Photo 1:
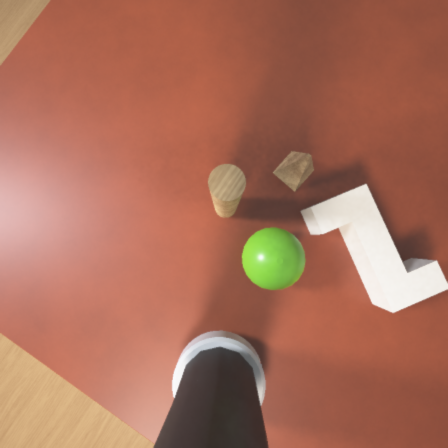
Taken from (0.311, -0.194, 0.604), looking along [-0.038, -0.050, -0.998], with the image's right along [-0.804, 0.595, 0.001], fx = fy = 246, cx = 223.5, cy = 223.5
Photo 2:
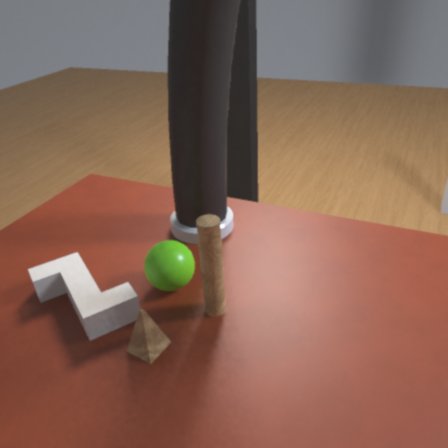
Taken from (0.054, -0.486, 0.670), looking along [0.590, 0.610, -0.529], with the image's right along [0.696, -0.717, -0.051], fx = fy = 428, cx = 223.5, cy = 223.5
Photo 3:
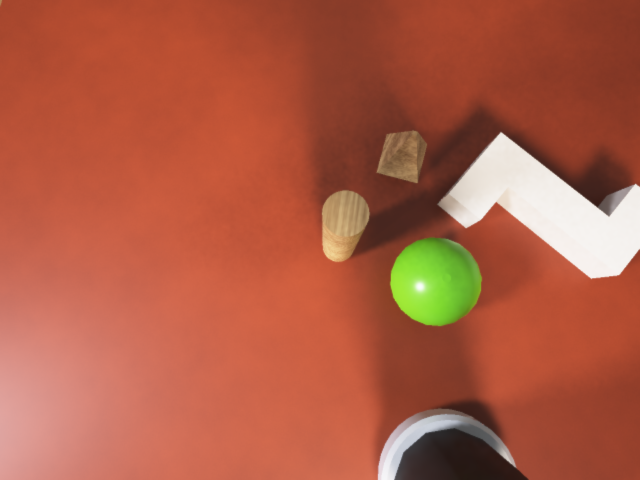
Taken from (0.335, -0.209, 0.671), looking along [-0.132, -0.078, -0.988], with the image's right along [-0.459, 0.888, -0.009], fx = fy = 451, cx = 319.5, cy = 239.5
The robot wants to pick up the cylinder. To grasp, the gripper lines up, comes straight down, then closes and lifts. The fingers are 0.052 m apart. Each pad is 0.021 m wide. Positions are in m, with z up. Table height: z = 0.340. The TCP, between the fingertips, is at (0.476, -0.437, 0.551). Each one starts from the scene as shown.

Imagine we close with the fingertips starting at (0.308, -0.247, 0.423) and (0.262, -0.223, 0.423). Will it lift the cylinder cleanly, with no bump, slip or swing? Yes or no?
No

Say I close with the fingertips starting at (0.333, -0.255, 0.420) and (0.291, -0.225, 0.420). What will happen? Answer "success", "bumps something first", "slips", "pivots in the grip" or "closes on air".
bumps something first

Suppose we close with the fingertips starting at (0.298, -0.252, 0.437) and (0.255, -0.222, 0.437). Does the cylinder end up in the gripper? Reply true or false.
false

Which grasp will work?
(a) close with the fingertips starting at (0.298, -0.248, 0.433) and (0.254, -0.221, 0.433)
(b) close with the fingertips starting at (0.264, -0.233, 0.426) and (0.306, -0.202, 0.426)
(b)

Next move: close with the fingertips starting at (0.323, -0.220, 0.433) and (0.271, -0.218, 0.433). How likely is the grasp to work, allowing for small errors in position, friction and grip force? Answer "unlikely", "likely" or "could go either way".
likely

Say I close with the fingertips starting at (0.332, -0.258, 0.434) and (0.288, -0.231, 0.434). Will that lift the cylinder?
No

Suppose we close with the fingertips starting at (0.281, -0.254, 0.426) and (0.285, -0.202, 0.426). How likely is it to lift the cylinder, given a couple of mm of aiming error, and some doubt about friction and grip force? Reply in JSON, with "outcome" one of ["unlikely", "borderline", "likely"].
{"outcome": "likely"}
